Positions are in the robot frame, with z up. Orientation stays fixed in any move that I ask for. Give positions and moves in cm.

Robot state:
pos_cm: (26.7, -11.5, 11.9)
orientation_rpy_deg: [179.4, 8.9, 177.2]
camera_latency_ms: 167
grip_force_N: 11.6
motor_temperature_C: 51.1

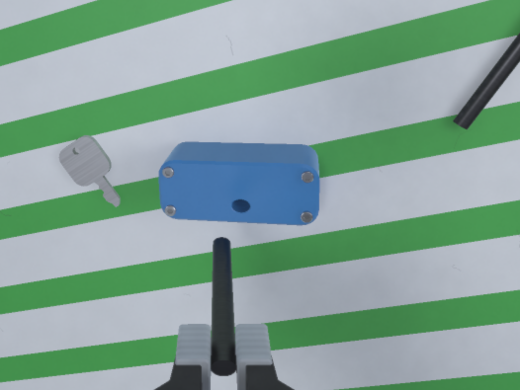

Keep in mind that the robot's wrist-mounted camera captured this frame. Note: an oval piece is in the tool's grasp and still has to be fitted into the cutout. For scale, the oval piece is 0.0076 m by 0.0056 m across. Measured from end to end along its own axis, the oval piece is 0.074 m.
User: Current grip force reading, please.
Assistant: 11.6 N
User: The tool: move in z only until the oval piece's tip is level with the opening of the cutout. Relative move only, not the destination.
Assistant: (0.0, 0.0, -2.6)
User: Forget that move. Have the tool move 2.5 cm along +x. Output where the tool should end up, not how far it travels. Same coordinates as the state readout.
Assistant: (29.2, -11.5, 11.9)
